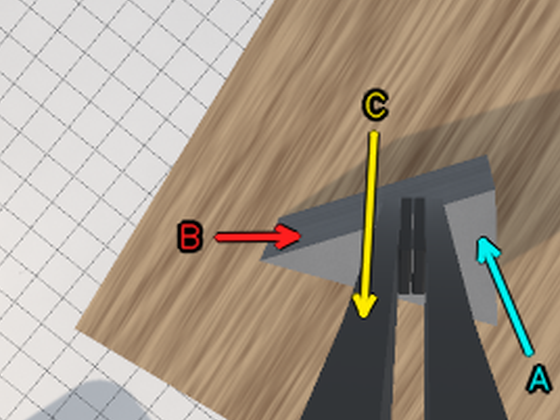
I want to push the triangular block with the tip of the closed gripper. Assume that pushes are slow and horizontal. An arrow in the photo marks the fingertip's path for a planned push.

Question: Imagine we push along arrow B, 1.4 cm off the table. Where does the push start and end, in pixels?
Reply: From [218, 237] to [295, 236]

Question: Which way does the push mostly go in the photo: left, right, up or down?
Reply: right

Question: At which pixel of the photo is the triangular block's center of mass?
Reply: [417, 236]

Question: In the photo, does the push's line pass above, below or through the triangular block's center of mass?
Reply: Through it

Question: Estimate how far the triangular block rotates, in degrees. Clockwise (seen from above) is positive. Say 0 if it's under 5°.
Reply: 0
